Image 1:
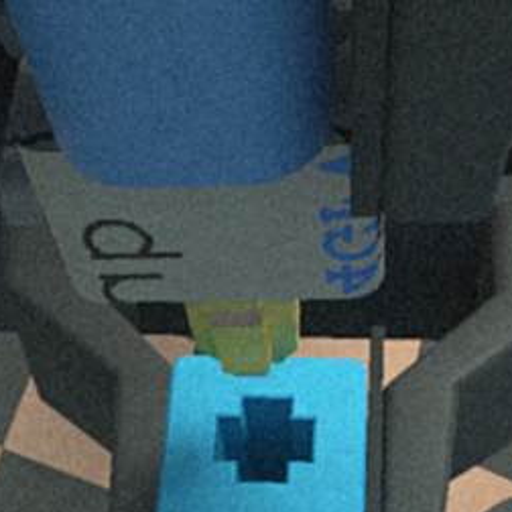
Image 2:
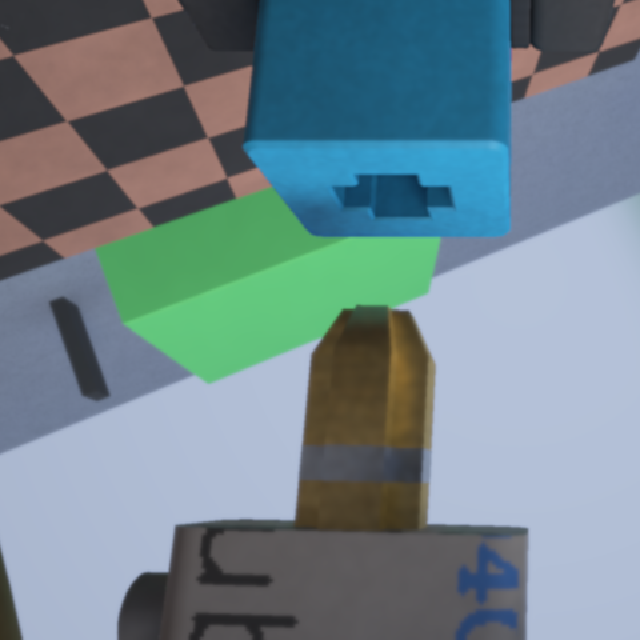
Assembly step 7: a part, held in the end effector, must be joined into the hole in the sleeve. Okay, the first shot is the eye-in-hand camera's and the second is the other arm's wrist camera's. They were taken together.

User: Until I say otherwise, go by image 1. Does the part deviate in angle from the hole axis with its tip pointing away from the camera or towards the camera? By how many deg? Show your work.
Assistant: If it were straight, the part would be seen about 36° from end-on
It's seen about 34° from end-on
Its rear end leans 36 - 34 = 2° towards the camera, so its tip points away from the camera
Answer: Away, 2°
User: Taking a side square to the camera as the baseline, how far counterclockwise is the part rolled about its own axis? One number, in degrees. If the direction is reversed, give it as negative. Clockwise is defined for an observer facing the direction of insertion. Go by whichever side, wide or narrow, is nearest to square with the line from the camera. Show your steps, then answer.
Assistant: Across its tip, its midline runs from [225, 353] to [281, 352]
Square to the camera, that would run from [225, 358] to [281, 347]
So it's rolled about 12° clockwise
Answer: -12
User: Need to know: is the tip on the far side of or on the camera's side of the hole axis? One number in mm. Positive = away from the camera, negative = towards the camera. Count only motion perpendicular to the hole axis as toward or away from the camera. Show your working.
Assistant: Image 1: tip at [253, 353], hole at [263, 437]
Image 2: tip at [379, 312], hole at [393, 199]
Let g be the gap along the axis, d the offset away from image 1's camera, and s the offset to the right in image 1
s ≈ 0.2 mm
In image 1 it looks 7.0 mm out along the axis: 0.52 g + 0.85 d = 7.0
In image 2 it looks 8.1 mm out along the axis: 0.92 g - 0.36 d - 0.14 s = 8.1
Solving: g = 9.7 mm, d = 2.3 mm
Answer: 2.3
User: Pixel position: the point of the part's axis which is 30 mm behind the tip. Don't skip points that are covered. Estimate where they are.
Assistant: [195, 63]
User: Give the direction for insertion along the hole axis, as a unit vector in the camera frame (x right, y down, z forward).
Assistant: [0.01, 0.43, 0.90]
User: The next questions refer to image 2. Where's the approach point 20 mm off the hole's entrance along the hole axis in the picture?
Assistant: [379, 464]
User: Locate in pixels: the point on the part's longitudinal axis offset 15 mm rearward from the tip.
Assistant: [362, 535]
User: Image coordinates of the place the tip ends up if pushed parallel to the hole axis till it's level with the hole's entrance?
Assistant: [386, 187]
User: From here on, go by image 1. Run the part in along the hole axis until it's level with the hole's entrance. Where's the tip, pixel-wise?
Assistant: [262, 416]
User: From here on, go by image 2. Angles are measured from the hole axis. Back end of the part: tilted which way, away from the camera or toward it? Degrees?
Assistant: Away from the camera, 2°
